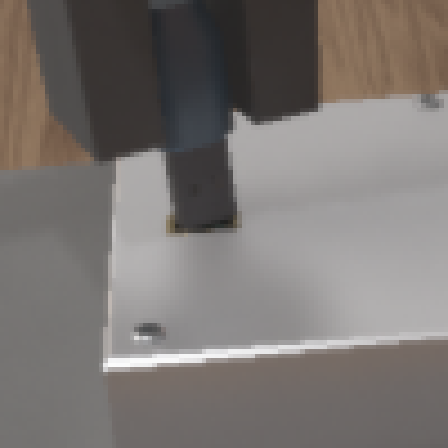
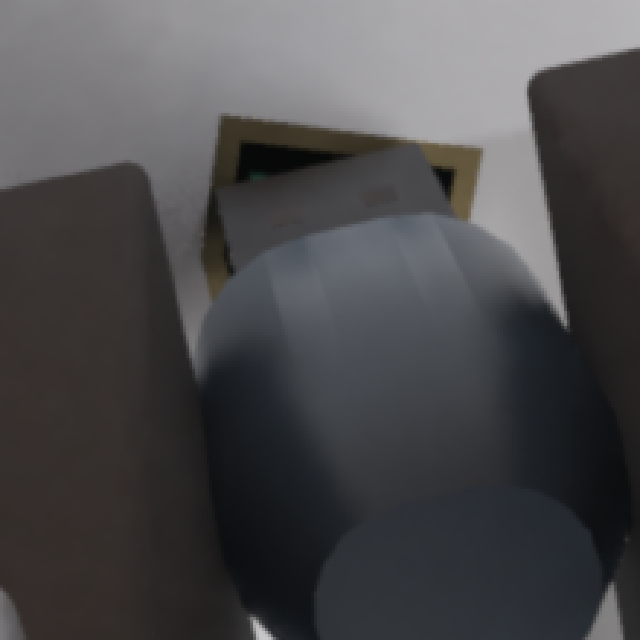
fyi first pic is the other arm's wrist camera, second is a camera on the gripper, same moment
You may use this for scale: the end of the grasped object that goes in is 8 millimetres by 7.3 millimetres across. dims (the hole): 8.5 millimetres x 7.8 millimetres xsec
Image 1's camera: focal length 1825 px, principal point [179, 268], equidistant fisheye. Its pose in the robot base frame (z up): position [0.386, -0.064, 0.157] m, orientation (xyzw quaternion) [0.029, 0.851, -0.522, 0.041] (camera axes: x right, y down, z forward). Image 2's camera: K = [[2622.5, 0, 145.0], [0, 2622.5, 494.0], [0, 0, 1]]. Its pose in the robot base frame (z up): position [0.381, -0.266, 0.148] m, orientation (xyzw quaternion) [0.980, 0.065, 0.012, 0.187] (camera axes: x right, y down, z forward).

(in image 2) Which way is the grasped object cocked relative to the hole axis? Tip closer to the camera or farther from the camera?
closer
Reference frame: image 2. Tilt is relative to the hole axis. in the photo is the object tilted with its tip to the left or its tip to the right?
left
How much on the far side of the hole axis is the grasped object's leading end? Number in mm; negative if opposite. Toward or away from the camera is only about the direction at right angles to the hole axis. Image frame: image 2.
0.0
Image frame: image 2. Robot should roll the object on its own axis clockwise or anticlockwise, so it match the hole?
clockwise
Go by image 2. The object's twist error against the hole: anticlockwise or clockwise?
The twist error is anticlockwise.
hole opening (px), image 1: [203, 217]
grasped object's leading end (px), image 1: [202, 215]
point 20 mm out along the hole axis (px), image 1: [189, 84]
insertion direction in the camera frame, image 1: [0.10, 0.89, 0.45]
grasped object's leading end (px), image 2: [333, 251]
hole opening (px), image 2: [332, 249]
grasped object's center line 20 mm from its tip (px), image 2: [402, 442]
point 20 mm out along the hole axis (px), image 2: [373, 423]
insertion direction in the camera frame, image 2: [0.00, -0.37, 0.93]
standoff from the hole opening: 0.4 mm
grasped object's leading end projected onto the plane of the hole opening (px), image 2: [333, 249]
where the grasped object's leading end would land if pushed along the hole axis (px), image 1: [202, 217]
